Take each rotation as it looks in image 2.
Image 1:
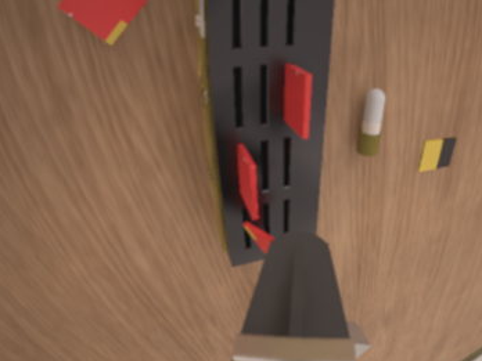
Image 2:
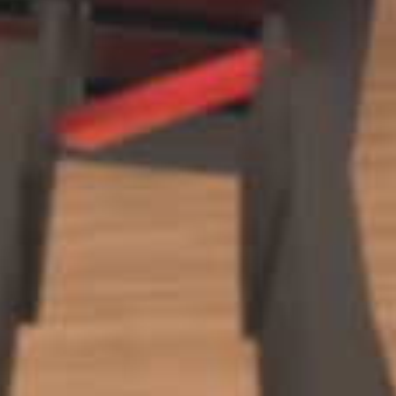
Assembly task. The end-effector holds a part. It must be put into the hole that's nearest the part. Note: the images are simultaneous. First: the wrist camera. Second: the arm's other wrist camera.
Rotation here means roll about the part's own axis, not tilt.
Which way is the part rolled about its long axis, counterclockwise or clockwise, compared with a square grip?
Counterclockwise
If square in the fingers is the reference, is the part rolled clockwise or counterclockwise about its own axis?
Counterclockwise
